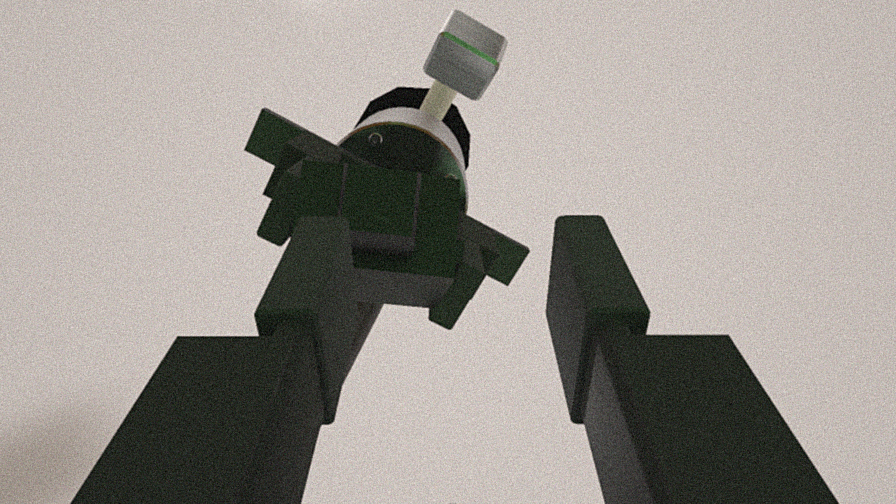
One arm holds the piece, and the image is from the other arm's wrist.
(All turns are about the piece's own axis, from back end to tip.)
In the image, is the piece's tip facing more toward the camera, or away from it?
Toward
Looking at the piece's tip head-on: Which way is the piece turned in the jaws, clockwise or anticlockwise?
Anticlockwise
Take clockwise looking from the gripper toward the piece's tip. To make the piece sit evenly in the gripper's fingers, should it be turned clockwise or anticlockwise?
Anticlockwise
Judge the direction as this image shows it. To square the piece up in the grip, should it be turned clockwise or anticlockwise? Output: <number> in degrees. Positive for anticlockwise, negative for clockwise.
-19
